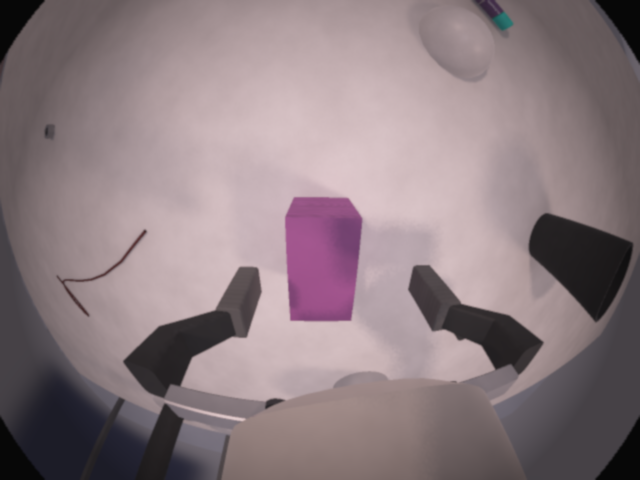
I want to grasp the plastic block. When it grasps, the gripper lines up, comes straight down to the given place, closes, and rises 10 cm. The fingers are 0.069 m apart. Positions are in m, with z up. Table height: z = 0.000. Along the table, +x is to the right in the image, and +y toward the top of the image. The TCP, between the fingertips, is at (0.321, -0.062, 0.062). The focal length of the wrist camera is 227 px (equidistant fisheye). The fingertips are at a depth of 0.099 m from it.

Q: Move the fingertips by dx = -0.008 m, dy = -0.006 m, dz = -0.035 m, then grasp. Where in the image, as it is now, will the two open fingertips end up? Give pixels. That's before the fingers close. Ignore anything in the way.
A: (260, 256) and (374, 256)

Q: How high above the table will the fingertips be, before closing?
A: 0.027 m

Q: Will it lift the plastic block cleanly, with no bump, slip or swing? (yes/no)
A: yes

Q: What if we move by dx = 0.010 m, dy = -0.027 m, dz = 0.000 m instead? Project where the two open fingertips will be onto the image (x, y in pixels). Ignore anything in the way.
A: (286, 324) and (416, 319)
